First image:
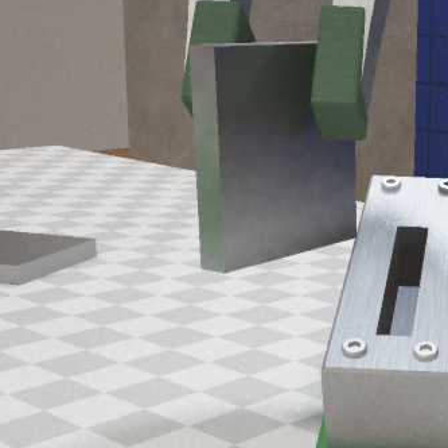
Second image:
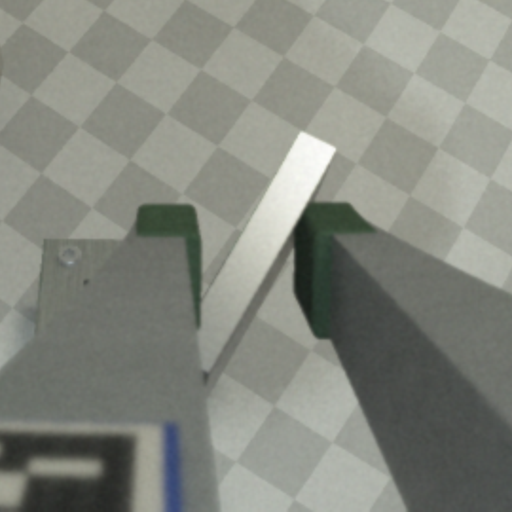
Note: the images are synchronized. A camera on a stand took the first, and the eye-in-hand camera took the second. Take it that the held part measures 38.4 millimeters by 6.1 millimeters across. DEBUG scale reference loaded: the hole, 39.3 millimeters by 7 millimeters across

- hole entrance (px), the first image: (404, 277)
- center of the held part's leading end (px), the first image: (284, 252)
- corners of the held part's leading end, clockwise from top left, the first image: (201, 269), (334, 234), (356, 238), (224, 274)
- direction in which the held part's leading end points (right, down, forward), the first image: [-0.02, 0.97, 0.24]
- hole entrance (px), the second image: (98, 365)
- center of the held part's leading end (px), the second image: (231, 322)
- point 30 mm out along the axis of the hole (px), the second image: (89, 260)
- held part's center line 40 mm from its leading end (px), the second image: (257, 248)
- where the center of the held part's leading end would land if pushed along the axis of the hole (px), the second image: (229, 346)
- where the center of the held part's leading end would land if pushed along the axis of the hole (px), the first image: (287, 283)
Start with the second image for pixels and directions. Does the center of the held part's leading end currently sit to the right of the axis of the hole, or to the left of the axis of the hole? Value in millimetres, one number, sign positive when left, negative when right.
-23
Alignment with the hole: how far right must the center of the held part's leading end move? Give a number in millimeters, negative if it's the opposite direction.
-23
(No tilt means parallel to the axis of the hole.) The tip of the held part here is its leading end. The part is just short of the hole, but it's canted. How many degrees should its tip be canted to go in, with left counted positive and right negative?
-2°
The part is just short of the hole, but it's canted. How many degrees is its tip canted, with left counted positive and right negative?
+2°
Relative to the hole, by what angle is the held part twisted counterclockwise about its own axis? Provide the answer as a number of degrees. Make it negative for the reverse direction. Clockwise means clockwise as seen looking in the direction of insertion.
-30
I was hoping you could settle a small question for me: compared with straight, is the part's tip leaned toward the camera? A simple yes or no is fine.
No
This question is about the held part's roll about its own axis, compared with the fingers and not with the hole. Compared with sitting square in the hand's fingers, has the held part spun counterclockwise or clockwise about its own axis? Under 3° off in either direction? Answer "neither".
clockwise
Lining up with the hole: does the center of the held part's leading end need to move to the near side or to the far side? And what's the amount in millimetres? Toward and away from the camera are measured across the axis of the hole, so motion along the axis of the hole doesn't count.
near side, 4 mm
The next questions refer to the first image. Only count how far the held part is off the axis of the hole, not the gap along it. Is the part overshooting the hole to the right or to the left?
left
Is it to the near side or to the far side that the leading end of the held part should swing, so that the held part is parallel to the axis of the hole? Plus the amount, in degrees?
far side, 20°
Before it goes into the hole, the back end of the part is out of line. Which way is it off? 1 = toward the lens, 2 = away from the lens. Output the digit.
2
